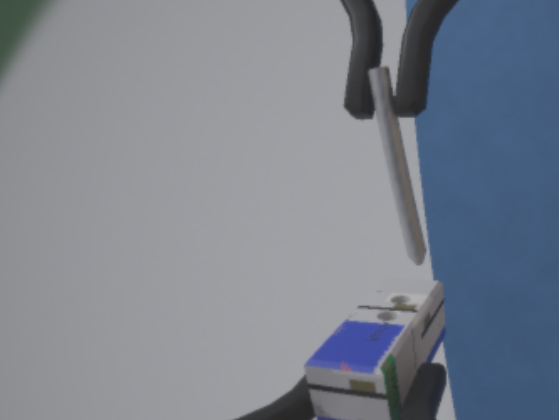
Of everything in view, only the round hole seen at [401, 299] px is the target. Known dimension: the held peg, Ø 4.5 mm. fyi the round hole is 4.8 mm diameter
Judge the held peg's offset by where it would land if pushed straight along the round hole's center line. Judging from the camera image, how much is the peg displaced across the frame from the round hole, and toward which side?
4.9 mm toward the right
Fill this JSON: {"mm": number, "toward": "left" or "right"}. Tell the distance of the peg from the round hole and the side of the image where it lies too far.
{"mm": 4.9, "toward": "right"}
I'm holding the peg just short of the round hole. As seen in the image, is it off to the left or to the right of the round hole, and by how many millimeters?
To the right, 4.9 mm
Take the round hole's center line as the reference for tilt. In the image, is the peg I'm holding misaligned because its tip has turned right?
Yes
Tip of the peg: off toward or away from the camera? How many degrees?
Toward, 3°
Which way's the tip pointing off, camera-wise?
Toward the camera.
